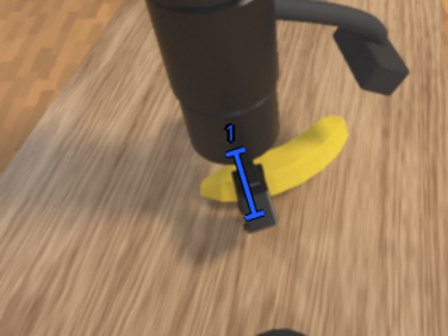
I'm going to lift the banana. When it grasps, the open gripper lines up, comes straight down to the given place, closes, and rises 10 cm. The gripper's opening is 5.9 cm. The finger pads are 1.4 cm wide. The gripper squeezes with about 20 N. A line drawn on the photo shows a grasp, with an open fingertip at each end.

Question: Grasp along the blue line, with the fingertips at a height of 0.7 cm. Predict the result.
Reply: It's held firmly, and lifts cleanly.
